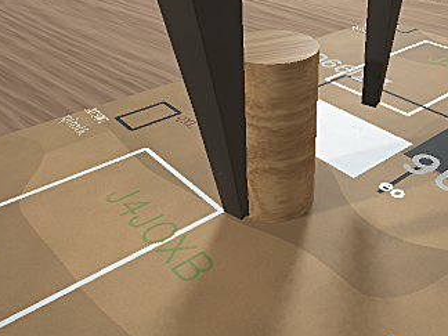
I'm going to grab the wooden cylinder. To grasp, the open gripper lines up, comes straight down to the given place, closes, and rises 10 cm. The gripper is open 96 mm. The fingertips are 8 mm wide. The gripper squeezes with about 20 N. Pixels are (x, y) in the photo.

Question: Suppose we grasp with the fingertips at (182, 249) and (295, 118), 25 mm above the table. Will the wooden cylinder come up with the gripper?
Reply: Yes
